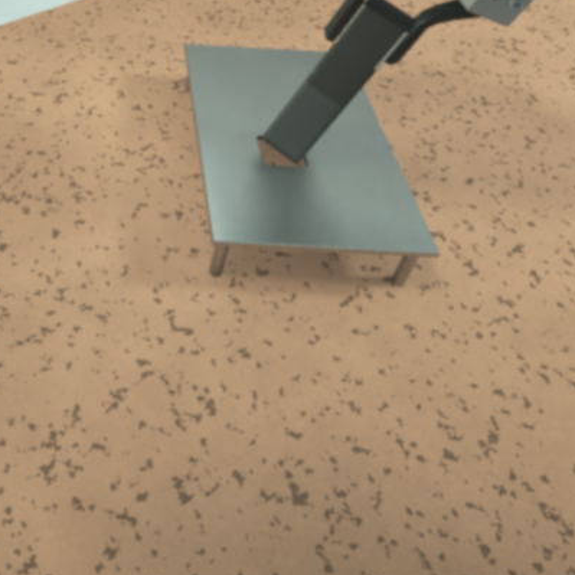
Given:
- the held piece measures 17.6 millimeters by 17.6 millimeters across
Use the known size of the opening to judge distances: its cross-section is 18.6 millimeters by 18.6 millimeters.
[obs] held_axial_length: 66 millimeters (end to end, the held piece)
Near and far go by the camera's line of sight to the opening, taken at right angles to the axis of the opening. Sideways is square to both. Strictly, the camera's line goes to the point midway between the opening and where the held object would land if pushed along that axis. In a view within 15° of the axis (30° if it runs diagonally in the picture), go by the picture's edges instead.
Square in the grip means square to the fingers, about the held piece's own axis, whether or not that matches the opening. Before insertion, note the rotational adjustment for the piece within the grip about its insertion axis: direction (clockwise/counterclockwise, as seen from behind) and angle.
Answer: Counterclockwise, 31°
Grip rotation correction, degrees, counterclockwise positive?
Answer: +31°
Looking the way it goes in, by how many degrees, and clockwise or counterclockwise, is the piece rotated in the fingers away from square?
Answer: It's rotated 31° clockwise away from square.
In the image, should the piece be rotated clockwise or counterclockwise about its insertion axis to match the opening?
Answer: counterclockwise
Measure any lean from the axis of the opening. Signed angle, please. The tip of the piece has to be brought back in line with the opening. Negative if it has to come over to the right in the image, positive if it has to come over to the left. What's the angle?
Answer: -18°
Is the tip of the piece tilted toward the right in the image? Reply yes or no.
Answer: no
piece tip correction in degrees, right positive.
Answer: 18
